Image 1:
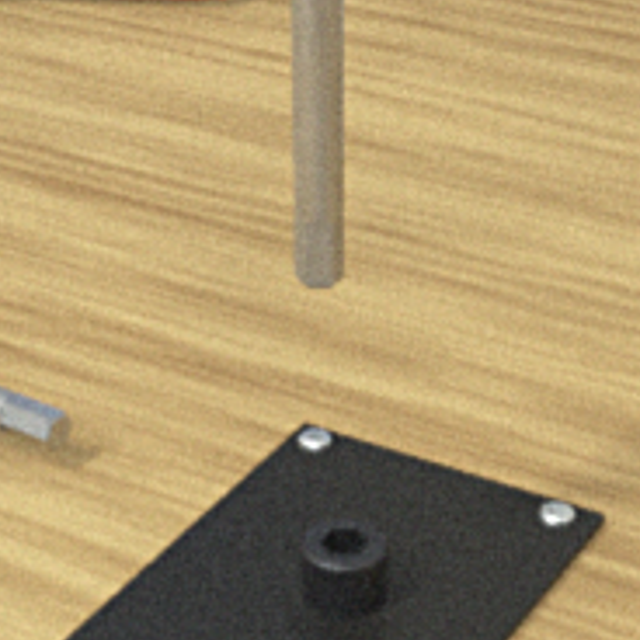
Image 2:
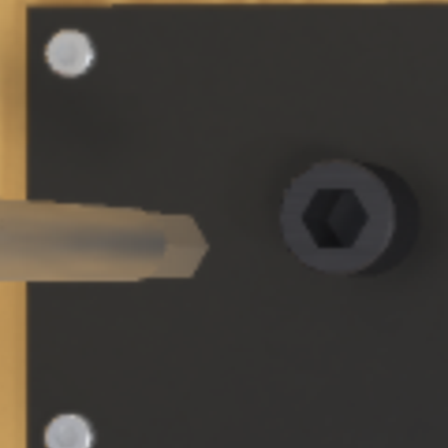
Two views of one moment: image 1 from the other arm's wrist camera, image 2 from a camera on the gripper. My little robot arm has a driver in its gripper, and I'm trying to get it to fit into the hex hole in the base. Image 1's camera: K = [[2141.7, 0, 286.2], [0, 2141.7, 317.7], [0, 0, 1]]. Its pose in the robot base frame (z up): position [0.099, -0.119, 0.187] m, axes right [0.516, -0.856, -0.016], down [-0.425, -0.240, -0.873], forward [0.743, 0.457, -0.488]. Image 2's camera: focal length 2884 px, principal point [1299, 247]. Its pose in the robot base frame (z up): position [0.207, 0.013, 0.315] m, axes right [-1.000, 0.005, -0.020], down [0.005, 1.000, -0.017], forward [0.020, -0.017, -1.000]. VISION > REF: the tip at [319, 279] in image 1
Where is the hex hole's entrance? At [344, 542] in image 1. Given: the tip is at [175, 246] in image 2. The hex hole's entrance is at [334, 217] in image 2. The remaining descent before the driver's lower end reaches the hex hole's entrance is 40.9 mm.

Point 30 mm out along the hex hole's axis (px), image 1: [344, 358]
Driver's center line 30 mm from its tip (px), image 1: [317, 69]
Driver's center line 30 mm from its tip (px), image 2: [23, 240]
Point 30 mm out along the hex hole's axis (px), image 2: [223, 209]
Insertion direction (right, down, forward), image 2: [0.02, 0.02, 1.00]
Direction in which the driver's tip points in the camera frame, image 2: [0.02, 0.02, 1.00]
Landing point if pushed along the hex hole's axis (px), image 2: [333, 253]
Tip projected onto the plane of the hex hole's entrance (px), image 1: [322, 533]

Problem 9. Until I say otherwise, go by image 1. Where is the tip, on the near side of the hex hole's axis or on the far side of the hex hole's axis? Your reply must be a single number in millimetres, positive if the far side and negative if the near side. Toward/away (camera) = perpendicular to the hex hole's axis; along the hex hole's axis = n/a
2.1

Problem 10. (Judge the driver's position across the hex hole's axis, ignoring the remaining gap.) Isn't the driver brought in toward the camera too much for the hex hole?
No
